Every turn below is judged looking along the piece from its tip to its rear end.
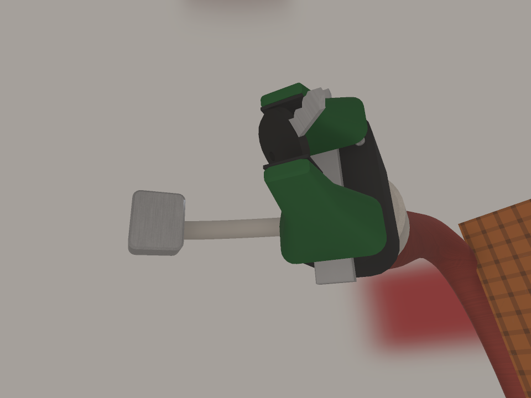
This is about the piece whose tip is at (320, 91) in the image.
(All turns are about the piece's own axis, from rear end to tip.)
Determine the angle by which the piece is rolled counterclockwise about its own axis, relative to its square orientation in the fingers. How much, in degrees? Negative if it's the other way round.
+28
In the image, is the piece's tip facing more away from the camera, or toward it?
Toward
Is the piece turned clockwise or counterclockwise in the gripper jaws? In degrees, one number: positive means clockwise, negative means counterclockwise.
-28
